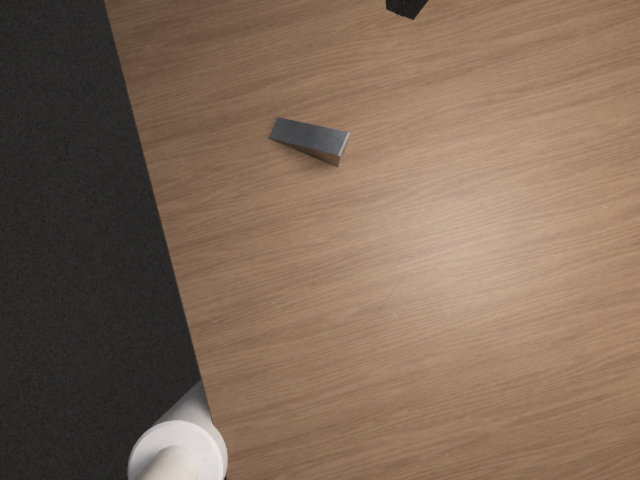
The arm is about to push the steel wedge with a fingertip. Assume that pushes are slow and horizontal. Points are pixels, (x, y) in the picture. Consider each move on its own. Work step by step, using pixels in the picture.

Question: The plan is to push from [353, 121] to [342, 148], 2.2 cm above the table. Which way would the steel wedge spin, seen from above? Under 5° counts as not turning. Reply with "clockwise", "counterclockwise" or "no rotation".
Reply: Center of mass: [317, 142]
Looking along the push, its line passes 2.5 cm left of the center of mass.
Pushing on the left turns it clockwise.
Answer: clockwise

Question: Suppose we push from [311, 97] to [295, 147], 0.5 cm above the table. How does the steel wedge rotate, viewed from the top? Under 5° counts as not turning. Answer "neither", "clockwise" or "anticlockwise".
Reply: Center of mass: [317, 142]
Looking along the push, its line passes 2.1 cm right of the center of mass.
Pushing on the right turns it counterclockwise.
Answer: anticlockwise

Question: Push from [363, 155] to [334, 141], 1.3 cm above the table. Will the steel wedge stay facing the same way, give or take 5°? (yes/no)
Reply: Center of mass: [317, 142]
Looking along the push, its line passes 0.9 cm right of the center of mass.
Pushing on the right turns it counterclockwise.
Answer: no

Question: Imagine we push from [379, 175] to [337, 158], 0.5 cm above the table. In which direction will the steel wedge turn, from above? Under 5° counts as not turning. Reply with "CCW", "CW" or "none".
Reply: Center of mass: [317, 142]
Looking along the push, its line passes 0.4 cm left of the center of mass.
That leaves almost no lever to turn it.
Answer: none

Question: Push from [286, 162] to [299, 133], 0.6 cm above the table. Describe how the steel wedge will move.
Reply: Center of mass: [317, 142]
Looking along the push, its line passes 2.2 cm left of the center of mass.
Pushing on the left turns it clockwise.
Answer: It slides, and turns clockwise by about 30° (seen from above).

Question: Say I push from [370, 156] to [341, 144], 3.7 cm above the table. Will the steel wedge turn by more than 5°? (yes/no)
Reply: Center of mass: [317, 142]
The line of the push goes through the center of mass.
That leaves almost no lever to turn it.
Answer: no
